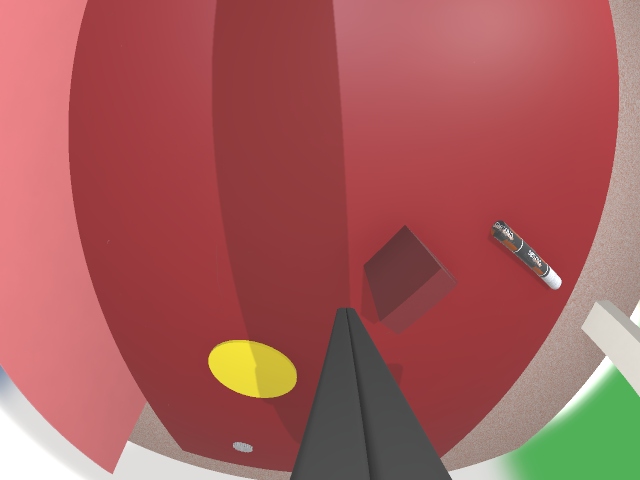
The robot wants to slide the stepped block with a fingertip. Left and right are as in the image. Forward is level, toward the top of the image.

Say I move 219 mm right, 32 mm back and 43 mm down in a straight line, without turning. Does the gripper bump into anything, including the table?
No
